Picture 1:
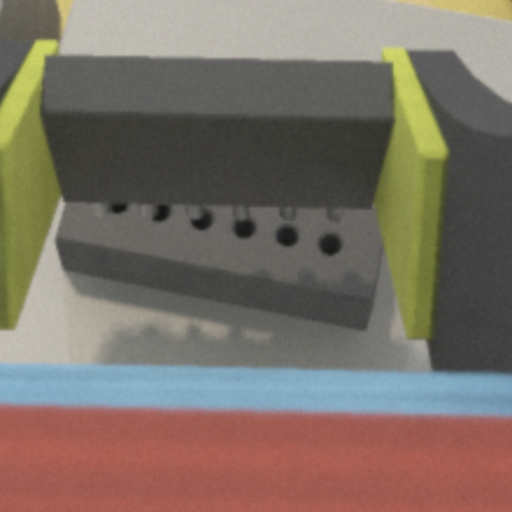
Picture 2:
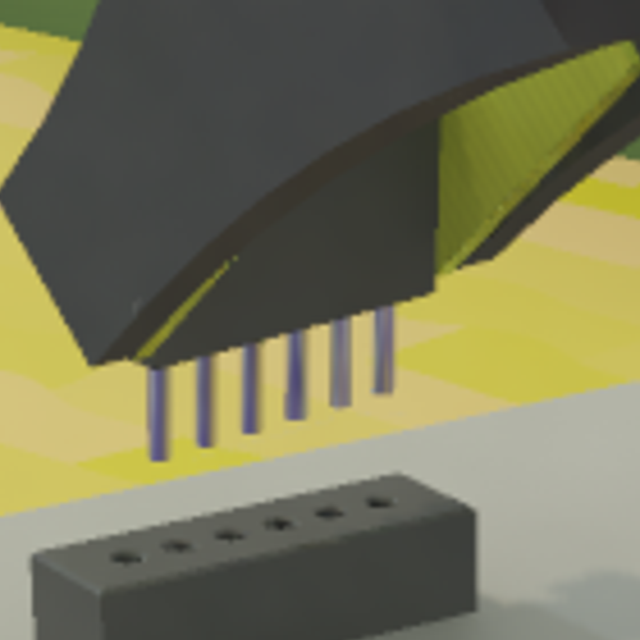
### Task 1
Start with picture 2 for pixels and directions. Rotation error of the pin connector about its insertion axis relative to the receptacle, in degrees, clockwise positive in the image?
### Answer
-11
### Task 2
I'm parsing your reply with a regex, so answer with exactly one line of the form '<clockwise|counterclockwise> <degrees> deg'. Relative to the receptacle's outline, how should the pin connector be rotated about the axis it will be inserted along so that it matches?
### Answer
clockwise 11 deg
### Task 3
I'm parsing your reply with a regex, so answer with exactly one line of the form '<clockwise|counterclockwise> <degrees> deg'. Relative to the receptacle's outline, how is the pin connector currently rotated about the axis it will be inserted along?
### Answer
counterclockwise 11 deg
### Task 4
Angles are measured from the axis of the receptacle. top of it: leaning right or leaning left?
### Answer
right
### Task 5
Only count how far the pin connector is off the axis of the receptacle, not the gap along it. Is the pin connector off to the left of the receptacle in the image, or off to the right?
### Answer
It's off to the right.
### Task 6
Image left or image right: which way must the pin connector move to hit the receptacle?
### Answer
Image left
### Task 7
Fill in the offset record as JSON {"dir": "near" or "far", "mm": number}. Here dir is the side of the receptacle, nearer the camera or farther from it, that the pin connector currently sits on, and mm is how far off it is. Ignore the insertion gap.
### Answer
{"dir": "near", "mm": 2.6}
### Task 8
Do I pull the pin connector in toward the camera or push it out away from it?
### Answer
Push it out away from the camera, 2.6 mm.
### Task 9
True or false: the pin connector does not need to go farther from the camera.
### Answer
False
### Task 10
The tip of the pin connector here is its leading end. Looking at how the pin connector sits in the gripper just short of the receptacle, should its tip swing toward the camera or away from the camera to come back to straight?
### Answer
Its tip should swing 2° toward the camera.
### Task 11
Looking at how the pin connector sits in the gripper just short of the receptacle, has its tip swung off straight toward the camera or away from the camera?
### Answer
Its tip has swung 2° away from the camera.
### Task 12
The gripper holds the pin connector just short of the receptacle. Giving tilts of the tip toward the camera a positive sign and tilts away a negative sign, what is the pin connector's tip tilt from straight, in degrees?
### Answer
-2°
